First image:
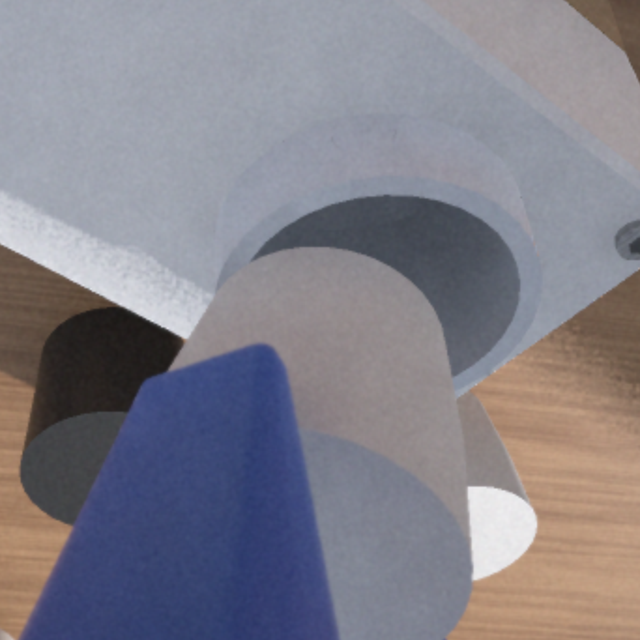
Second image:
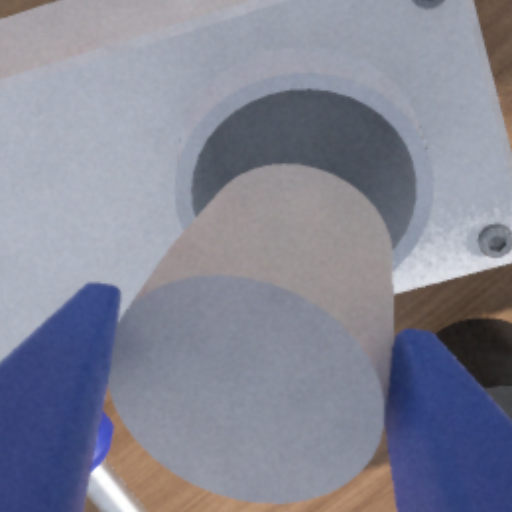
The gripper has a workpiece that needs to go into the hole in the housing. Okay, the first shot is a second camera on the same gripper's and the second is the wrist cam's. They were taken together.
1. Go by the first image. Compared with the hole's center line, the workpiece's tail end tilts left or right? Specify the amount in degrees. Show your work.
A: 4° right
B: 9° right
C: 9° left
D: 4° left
Leading end at [322, 350]
10 mm back along its center line: [310, 410]
If it were straight, that would be at [328, 422]
The difference has a component of 15.6 px left
At about 9.94 px/mm, that's 15.6 / 9.94 = 1.6 mm
Its tail end leans asin(1.6 / 10) = 9° that way, so its leading end points right
Final answer: C
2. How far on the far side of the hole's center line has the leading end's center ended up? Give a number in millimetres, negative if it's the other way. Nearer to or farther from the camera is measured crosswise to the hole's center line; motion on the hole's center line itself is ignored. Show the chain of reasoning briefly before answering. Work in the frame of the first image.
The first image: leading end at [322, 350], hole at [376, 307]
The second image: leading end at [296, 249], hole at [303, 193]
Let g be the gap along the axis, d the offset away from the first image's camera, and s the offset to the right in the first image
s ≈ -6.3 mm
In the first image it looks 3.8 mm out along the axis: 0.71 g + 0.71 d + 0.03 s = 3.8
In the second image it looks -1.7 mm across the axis (right is positive): 0.85 d + 0.52 s = -1.7
Solving: g = 3.8 mm, d = 1.9 mm
Final answer: +1.9
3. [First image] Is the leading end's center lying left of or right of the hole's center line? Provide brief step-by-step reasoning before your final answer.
Leading end at [322, 350], hole at [376, 307]
Gap along the axis ≈ 3.8 mm
Pushed straight in, it lands at [320, 325]
Its miss has a component of 57.8 px left
Scale that way ≈ 9.23 px/mm
Offset = 57.8 / 9.23 = 6.3 mm
Final answer: left
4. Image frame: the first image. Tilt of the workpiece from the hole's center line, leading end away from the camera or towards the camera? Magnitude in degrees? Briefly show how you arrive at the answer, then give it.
Leading end at [322, 350]
10 mm back along its center line: [310, 410]
If it were straight, that would be at [328, 422]
The difference has a component of 11.6 px towards the camera
At about 6.32 px/mm, that's 11.6 / 6.32 = 1.8 mm
Its tail end leans asin(1.8 / 10) = 10° that way, so its leading end points away from the camera
Final answer: away, 10°
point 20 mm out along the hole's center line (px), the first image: [396, 454]
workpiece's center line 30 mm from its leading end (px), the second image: [242, 391]
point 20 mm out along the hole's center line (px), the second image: [310, 269]
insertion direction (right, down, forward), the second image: [0.03, -0.41, 0.91]
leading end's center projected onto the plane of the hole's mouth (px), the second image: [295, 235]
